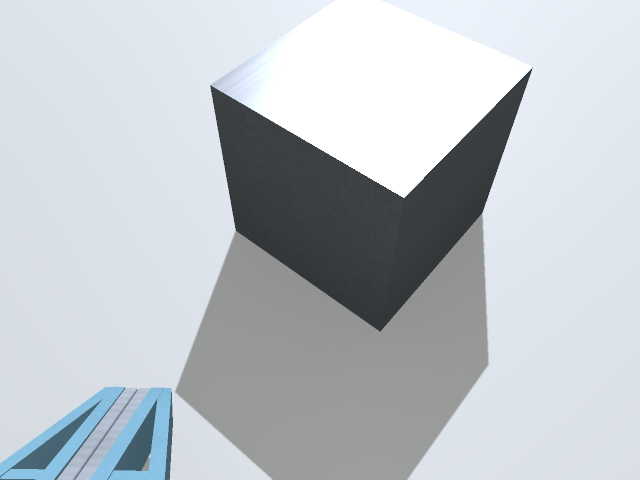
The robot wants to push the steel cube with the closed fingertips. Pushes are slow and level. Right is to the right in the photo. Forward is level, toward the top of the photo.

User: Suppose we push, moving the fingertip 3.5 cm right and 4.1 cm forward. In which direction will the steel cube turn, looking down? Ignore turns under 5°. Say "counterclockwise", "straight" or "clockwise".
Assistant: straight

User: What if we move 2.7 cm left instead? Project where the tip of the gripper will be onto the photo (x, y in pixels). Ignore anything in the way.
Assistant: [3, 405]
